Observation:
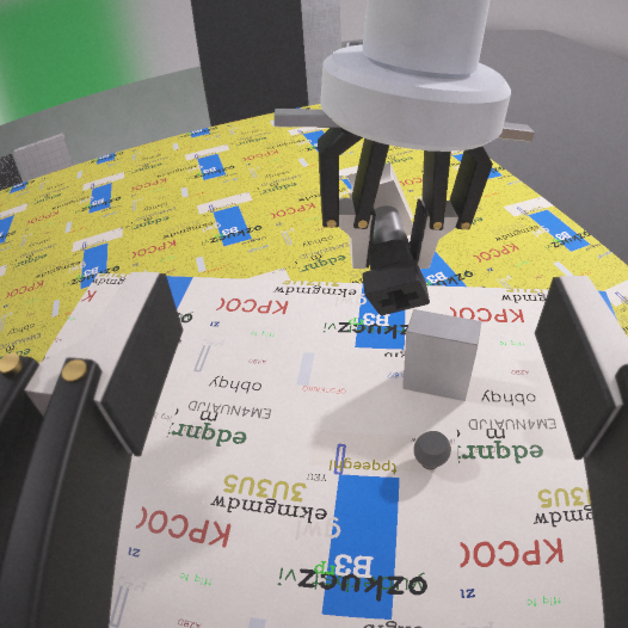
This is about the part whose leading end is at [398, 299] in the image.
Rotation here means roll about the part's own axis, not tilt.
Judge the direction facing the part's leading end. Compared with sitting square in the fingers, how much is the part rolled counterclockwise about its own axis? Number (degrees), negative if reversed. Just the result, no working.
26

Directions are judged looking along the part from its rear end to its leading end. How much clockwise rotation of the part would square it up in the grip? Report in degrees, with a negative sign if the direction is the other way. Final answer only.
-26
